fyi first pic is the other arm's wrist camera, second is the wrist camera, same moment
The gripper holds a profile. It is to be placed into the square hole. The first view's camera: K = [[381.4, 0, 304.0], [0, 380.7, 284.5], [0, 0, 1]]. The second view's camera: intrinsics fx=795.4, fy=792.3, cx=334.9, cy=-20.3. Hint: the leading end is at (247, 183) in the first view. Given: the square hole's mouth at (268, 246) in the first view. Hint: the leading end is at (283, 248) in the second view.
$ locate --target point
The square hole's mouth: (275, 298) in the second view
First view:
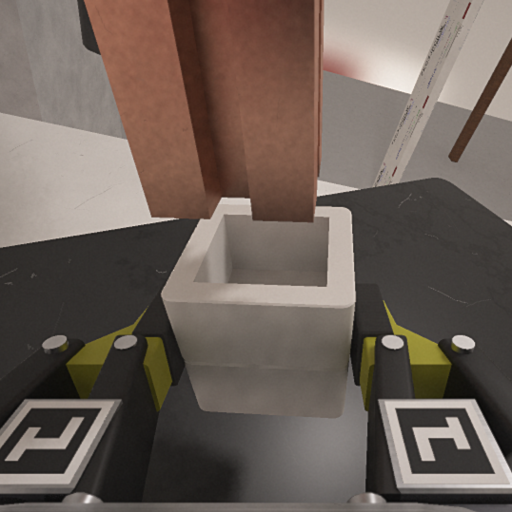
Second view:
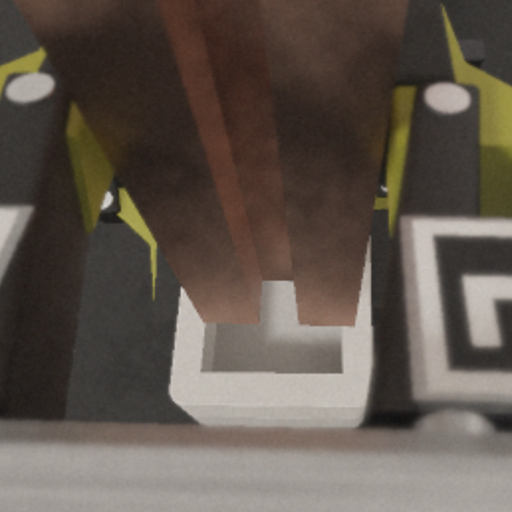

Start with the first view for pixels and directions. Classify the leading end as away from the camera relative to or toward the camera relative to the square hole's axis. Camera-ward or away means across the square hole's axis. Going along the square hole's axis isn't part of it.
Toward
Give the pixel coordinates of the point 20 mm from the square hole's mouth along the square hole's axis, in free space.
(262, 171)
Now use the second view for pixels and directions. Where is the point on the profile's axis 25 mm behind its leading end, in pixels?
(278, 209)
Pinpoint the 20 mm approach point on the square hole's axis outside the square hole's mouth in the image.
(270, 275)
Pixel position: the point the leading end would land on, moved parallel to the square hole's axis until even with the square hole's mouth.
(287, 273)
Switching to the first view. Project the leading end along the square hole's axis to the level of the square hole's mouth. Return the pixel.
(256, 258)
